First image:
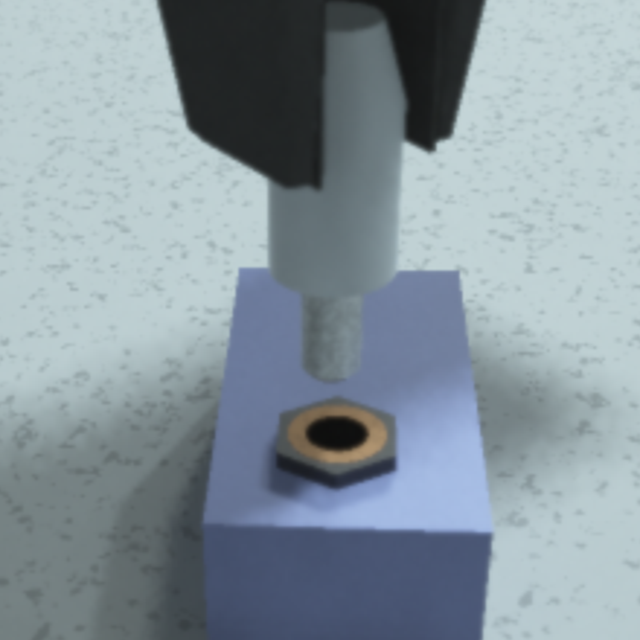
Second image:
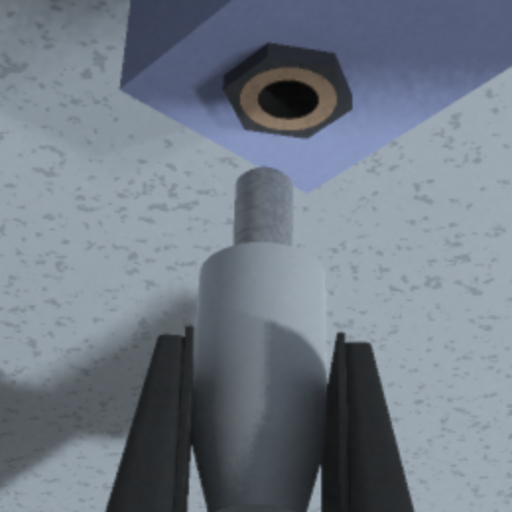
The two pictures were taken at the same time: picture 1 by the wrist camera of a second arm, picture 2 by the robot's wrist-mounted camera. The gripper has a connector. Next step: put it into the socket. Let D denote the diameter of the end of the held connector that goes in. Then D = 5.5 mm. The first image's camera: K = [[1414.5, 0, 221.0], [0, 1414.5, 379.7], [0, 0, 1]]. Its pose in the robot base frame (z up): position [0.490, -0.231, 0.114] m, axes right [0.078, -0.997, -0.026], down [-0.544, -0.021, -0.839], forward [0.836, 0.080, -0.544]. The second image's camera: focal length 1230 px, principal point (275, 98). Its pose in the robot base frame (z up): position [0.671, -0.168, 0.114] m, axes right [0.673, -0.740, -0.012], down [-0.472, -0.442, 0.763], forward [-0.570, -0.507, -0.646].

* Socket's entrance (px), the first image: (337, 433)
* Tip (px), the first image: (330, 371)
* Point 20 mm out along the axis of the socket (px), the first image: (341, 250)
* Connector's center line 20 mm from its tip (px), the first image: (334, 171)
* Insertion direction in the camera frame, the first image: [0.03, 0.84, 0.54]
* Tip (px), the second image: (264, 178)
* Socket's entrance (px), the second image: (288, 99)
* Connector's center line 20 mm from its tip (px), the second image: (260, 367)
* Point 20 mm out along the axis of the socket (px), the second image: (287, 271)
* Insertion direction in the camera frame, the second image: [0.01, -0.76, 0.65]
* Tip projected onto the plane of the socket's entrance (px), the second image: (266, 108)
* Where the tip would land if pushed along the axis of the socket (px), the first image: (329, 448)
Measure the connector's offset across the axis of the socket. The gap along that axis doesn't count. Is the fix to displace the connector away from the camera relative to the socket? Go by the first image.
Yes
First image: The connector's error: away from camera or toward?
Toward the camera.
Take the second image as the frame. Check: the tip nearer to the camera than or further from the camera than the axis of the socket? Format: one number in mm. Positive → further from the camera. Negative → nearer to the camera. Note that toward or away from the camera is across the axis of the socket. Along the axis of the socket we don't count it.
1
